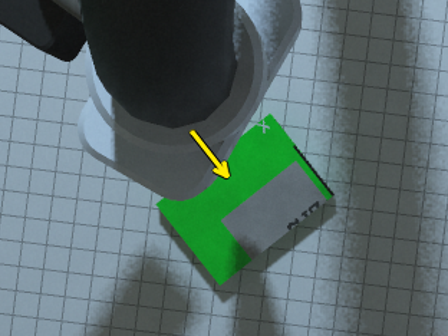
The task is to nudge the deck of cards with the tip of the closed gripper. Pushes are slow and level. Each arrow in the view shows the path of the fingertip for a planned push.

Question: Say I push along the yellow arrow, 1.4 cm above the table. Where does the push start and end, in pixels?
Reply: From [192, 132] to [226, 175]

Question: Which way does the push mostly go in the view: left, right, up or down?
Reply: down

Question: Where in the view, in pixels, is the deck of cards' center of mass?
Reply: [245, 198]

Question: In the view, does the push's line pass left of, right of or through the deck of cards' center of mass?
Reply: Through it

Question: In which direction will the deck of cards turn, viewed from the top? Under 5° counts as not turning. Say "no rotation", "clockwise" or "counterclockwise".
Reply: no rotation
